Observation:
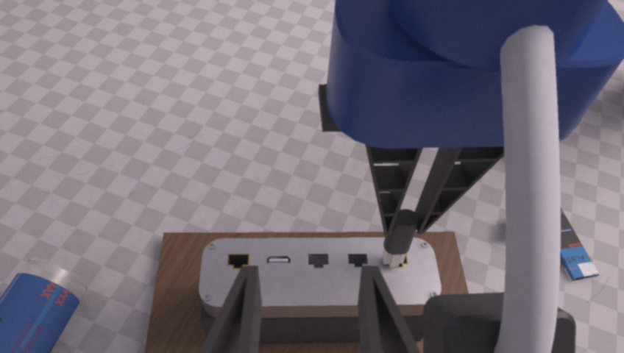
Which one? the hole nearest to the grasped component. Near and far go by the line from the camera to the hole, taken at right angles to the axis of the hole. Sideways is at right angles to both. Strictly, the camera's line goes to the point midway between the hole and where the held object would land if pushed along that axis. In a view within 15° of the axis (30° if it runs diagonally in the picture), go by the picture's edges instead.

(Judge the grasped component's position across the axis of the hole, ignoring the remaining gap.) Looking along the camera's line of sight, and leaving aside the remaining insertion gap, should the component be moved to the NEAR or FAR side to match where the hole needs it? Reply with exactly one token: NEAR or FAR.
FAR
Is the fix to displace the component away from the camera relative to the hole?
Yes
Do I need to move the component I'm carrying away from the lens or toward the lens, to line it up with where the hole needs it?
I need to move it away from the lens.
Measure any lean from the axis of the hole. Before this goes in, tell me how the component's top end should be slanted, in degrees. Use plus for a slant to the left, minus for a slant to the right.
-2°
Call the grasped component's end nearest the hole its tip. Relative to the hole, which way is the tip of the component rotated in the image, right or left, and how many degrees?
Right, 2 degrees
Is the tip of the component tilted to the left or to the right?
The tip is tilted to the right.
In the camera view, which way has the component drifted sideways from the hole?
To the left
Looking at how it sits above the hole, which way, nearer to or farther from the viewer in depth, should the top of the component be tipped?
Toward the viewer
